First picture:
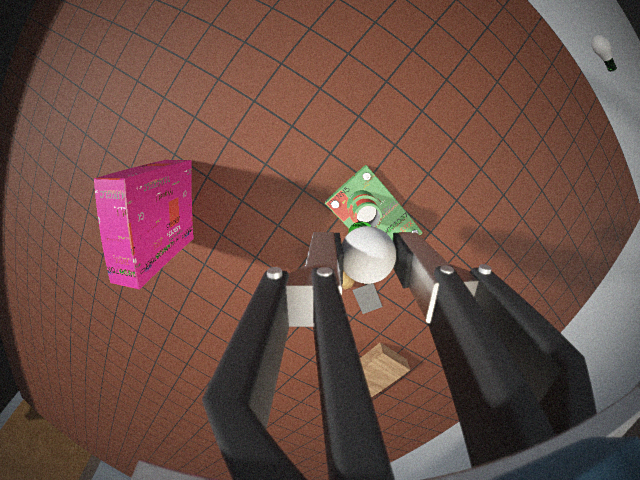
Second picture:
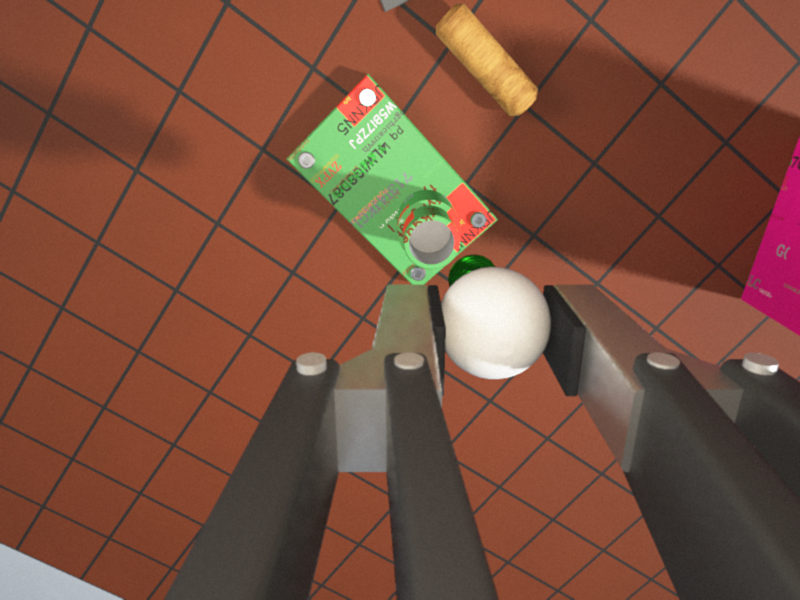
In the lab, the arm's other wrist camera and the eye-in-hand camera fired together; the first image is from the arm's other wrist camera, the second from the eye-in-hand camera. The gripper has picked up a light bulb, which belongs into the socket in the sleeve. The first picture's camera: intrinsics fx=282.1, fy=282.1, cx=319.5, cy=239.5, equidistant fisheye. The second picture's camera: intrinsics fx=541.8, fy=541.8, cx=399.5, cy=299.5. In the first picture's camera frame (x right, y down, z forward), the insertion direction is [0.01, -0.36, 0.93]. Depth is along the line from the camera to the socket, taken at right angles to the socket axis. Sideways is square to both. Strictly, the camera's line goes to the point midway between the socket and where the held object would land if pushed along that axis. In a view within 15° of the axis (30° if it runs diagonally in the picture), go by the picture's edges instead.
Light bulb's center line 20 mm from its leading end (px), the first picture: [365, 246]
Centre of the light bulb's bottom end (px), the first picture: [360, 232]
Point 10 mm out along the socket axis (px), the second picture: [433, 251]

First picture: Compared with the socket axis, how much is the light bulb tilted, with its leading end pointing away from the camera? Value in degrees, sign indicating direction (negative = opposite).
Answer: +1.4

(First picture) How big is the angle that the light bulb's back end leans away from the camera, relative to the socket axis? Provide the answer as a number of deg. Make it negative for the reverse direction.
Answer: -1.4
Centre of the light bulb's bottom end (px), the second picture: [472, 277]
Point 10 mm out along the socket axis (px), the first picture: [371, 222]
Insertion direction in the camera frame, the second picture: [-0.01, -0.37, 0.93]
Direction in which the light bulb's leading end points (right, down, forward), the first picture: [0.03, -0.35, 0.94]
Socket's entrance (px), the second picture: [431, 242]
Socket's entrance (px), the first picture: [368, 217]

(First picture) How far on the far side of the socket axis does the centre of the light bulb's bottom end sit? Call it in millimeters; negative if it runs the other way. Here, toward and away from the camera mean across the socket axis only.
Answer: -4.7

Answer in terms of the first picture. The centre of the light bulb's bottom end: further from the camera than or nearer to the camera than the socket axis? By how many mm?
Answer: 4.7 mm nearer
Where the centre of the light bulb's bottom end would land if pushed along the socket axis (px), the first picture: [354, 216]

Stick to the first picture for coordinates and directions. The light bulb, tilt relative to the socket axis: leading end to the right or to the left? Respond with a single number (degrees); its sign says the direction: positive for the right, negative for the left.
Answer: +0.9

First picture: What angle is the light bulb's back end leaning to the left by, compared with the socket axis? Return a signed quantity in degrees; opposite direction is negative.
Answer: +0.9
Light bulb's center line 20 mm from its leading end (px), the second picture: [485, 305]
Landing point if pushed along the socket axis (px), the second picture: [459, 245]

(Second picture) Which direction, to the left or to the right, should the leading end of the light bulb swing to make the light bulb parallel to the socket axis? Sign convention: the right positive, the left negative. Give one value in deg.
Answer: +1.1
